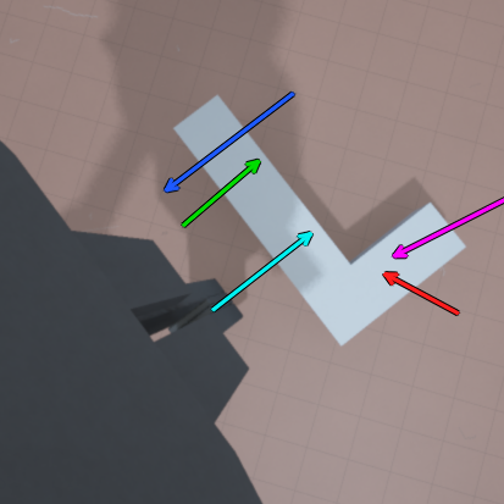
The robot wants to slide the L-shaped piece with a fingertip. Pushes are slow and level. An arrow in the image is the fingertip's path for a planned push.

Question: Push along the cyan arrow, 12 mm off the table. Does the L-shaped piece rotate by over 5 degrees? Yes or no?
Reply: No
